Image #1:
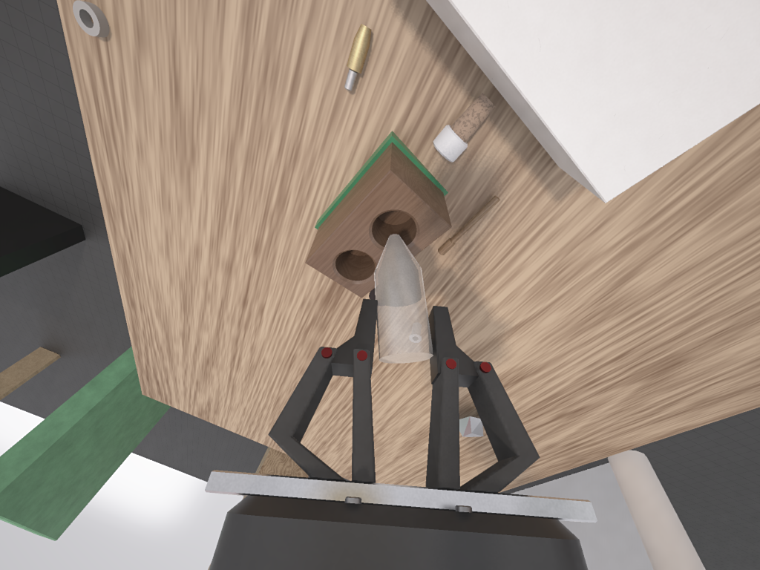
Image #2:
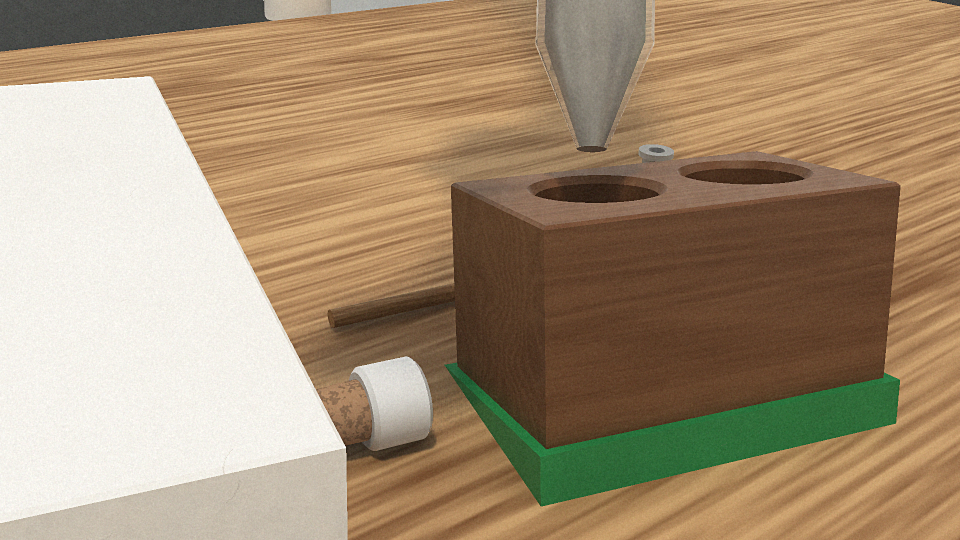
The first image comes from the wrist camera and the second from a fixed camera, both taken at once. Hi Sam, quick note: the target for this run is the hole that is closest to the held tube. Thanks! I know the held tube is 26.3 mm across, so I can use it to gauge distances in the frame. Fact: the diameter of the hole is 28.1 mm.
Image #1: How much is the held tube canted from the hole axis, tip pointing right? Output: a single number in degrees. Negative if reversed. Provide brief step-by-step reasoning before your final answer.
Tip at (394, 237)
50 mm back along its center line: (402, 318)
If it were straight, that would be at (392, 299)
The difference has a component of 10.4 px right
At about 2.06 px/mm, that's 10.4 / 2.06 = 5.0 mm
Its tail end leans asin(5.0 / 50) = 6° that way, so its tip points left
So: -6
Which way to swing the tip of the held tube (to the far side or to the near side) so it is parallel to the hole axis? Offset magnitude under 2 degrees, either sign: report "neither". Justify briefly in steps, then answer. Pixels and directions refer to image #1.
If it were straight, the held tube would be seen about 34° from end-on
It's seen about 55° from end-on
Its tail end leans 55 - 34 = 21° to the far side, so its tip points to the near side
So: far side
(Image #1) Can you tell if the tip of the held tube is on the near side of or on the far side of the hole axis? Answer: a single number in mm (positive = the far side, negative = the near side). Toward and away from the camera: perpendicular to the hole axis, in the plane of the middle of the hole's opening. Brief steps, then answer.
Image #1: tip at (394, 237), hole at (394, 232)
Image #2: tip at (591, 149), hole at (596, 188)
Let g be the gap along the axis, d the offset away from image #1's camera, and s the offset to the right in image #1
s ≈ 0.3 mm
In image #1 it looks 2.8 mm out along the axis: 0.55 g + 0.84 d = 2.8
In image #2 it looks 8.6 mm out along the axis: 0.98 g + 0.19 d + 0.07 s = 8.6
Solving: g = 9.3 mm, d = -2.7 mm
So: -2.7
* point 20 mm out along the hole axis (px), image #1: (393, 252)
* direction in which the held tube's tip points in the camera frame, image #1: [-0.06, -0.90, 0.43]
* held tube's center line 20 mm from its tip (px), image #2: (594, 60)
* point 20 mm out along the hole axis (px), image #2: (597, 98)
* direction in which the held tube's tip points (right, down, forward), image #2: [-0.04, 1.00, -0.09]
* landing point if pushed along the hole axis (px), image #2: (591, 190)
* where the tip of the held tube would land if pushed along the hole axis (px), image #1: (394, 228)
